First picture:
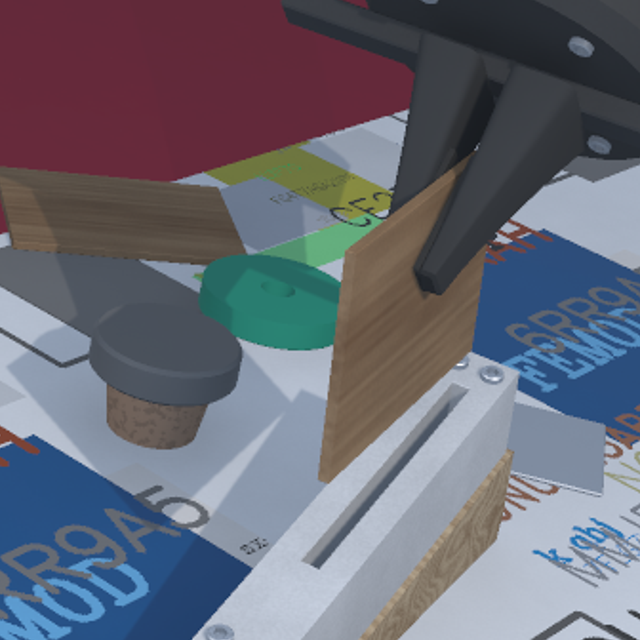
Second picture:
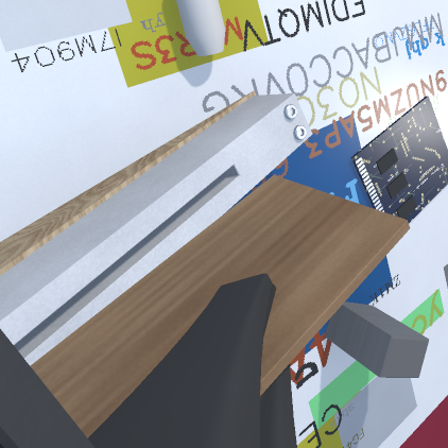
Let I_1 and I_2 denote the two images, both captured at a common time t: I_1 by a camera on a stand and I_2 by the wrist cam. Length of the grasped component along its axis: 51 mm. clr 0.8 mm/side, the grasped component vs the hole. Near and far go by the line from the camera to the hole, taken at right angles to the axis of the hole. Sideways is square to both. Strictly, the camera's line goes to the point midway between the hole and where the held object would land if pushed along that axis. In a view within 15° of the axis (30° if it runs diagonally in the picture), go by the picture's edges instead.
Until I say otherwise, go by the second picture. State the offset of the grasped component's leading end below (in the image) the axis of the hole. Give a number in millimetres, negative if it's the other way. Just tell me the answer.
0.6
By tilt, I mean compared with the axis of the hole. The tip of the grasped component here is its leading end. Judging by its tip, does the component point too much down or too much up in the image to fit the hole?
up
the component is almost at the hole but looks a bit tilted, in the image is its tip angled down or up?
its tip is angled up.
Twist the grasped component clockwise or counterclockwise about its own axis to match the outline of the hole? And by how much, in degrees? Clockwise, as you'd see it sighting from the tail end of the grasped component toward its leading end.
0°
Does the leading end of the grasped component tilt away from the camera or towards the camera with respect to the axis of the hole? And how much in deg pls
Away, 1°
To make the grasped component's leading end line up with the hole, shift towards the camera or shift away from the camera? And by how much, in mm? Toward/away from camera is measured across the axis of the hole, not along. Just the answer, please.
Away, 0.3 mm
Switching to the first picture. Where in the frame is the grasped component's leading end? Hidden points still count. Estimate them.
[398, 412]
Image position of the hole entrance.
[389, 469]
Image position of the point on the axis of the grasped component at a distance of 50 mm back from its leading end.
[427, 194]
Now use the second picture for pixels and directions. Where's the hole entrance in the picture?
[142, 249]
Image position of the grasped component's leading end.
[170, 260]
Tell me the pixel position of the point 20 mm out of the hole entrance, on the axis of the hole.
[183, 261]
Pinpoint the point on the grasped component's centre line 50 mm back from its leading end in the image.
[295, 347]
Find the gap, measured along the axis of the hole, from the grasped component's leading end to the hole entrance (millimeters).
15.1 mm
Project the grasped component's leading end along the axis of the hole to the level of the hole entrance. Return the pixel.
[140, 251]
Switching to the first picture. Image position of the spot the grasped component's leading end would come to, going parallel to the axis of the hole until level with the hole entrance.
[390, 468]
